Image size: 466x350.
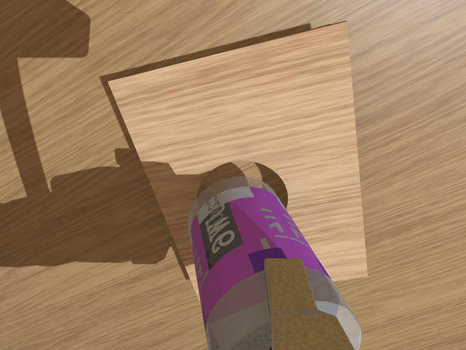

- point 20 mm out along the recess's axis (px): (242, 219)
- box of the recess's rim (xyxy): [197, 160, 287, 236]
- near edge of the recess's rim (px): (242, 160)
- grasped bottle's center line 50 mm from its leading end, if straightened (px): (233, 278)
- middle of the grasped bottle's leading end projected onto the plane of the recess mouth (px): (235, 204)
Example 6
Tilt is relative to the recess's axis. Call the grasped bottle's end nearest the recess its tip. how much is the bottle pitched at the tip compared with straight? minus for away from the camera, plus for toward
-2°
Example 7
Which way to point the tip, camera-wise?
Toward the camera.
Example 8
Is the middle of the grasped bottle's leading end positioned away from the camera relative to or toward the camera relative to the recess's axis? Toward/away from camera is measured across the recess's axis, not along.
away
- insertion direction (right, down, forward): [0.02, -0.46, 0.89]
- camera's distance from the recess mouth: 22.2 cm
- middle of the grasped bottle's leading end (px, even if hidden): (234, 216)
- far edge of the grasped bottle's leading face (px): (235, 250)
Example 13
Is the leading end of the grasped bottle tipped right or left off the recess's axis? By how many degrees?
left, 13 degrees
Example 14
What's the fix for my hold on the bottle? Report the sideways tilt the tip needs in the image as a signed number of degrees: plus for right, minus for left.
13°
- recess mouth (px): (242, 200)
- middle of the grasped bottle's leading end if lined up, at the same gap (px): (242, 212)
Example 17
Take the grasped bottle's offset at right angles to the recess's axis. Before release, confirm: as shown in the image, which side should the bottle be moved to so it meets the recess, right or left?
Right
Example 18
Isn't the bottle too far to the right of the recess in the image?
No
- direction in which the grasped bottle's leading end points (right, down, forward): [-0.21, -0.41, 0.89]
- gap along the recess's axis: 13 mm
